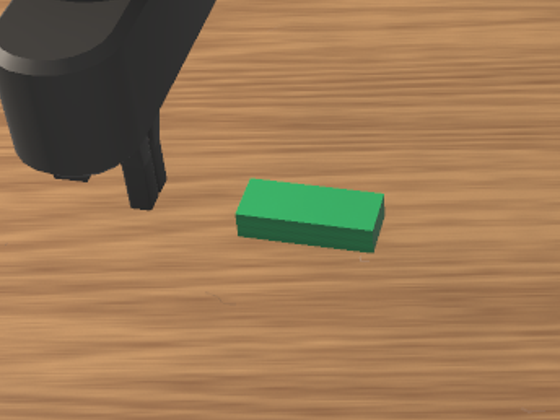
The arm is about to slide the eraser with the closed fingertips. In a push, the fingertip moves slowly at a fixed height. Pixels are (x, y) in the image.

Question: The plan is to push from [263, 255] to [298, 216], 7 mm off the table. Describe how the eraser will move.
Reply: It slides, and turns clockwise by about 20° (seen from above).
